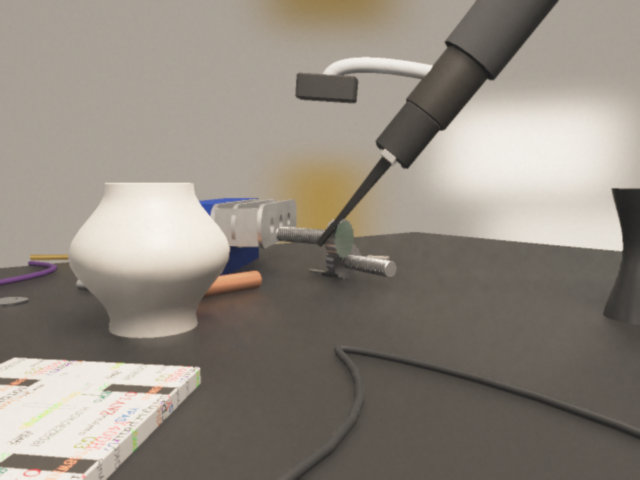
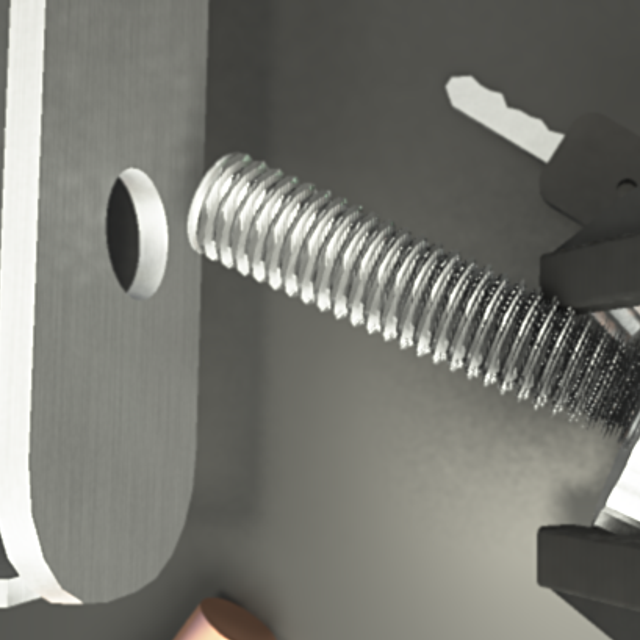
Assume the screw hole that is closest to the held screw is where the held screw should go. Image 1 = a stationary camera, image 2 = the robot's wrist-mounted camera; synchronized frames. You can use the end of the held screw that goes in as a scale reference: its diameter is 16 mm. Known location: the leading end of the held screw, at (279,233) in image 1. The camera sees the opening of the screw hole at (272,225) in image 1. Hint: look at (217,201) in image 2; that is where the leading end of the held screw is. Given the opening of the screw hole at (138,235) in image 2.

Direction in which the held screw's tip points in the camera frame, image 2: [-0.90, -0.42, 0.09]
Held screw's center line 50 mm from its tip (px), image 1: (319,237)
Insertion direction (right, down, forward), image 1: [-0.99, -0.02, 0.14]
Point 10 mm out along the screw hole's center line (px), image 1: (281,225)

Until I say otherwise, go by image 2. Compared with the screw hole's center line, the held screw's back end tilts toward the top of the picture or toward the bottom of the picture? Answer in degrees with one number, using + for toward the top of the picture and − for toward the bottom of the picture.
-24

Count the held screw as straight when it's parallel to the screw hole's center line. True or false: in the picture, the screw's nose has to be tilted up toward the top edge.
False

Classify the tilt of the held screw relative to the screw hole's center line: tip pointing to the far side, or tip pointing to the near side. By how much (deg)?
Far side, 5°

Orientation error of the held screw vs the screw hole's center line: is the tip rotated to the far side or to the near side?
Far side

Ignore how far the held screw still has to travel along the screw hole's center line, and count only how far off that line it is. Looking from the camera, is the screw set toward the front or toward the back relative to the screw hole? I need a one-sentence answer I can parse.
It is set toward the back.

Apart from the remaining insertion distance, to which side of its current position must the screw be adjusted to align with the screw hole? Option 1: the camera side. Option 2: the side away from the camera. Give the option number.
1

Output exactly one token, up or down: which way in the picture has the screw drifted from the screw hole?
up

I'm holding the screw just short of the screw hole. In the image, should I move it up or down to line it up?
down
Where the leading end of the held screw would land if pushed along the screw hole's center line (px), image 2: (171,202)
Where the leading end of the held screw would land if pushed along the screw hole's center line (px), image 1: (273,233)

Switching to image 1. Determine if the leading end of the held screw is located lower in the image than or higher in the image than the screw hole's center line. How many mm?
Lower, 9 mm

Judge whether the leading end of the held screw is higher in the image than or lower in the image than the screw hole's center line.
Lower
